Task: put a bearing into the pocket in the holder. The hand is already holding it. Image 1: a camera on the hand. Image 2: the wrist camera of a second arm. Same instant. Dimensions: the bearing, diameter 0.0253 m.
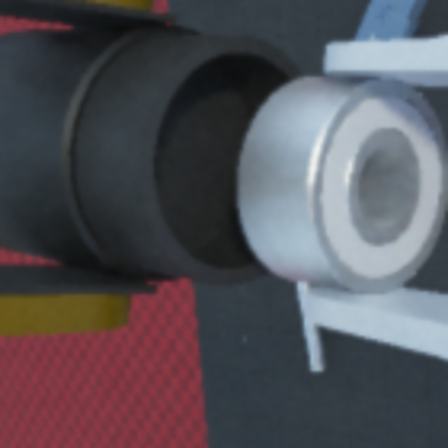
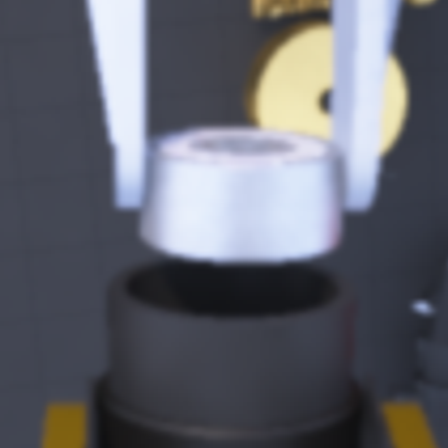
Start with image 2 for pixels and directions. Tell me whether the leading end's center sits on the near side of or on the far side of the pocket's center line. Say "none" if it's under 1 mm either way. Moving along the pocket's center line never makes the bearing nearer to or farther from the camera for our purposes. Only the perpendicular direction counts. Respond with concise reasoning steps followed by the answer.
Image 2: leading end at (240, 233), pocket at (232, 286)
Image 1: leading end at (312, 179), pocket at (239, 161)
Let g be the gap along the axis, d the offset away from image 2's camera, and s the offset to the right in image 2
s ≈ 0.9 mm
In image 2 it looks 6.7 mm out along the axis: 0.96 g + 0.28 d = 6.7
In image 1 it looks 9.2 mm out along the axis: 0.68 g + 0.73 d - 0.04 s = 9.2
Solving: g = 4.5 mm, d = 8.4 mm
Answer: far side
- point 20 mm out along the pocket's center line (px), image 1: (365, 173)
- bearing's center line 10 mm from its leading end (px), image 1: (375, 186)
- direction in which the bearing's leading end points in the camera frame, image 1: [-0.69, -0.08, 0.72]
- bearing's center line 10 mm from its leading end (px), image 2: (241, 157)
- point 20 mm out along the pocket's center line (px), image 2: (235, 126)
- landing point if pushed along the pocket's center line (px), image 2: (239, 267)
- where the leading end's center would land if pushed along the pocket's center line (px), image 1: (286, 176)
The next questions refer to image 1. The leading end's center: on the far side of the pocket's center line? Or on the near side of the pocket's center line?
far side
